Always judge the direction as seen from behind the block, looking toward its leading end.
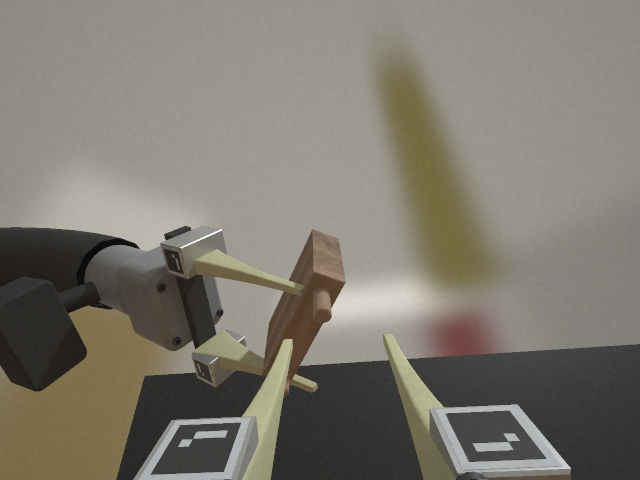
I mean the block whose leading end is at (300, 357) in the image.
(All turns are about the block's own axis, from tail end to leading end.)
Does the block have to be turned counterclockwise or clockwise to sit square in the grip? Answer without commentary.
clockwise
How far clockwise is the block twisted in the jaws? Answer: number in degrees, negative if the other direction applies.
-29
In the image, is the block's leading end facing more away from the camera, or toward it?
toward
